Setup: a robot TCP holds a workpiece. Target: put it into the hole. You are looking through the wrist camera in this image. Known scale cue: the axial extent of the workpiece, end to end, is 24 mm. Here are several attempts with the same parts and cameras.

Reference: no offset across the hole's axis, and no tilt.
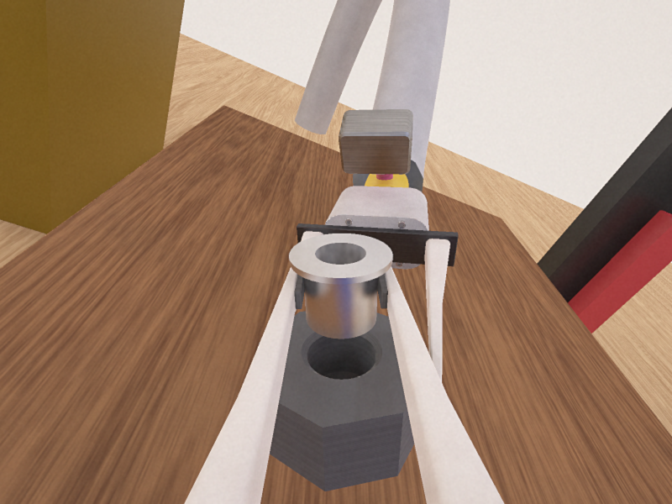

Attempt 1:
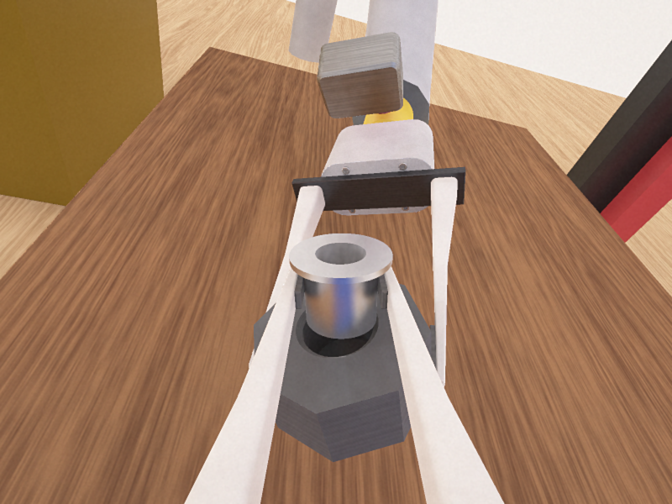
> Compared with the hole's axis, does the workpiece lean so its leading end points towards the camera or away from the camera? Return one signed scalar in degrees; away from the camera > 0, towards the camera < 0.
-9
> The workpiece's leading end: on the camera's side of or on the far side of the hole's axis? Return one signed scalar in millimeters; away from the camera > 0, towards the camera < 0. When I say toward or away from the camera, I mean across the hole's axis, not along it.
0

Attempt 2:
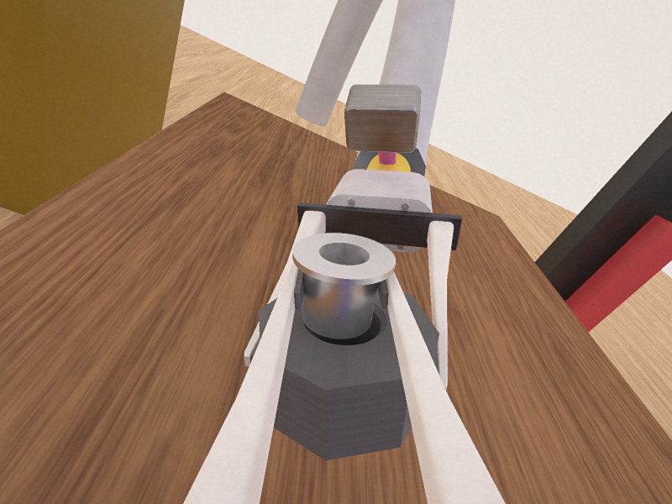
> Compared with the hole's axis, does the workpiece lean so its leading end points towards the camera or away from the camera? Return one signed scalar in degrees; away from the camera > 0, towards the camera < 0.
0
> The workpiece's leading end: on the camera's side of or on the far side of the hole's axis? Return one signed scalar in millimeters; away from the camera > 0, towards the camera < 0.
-1
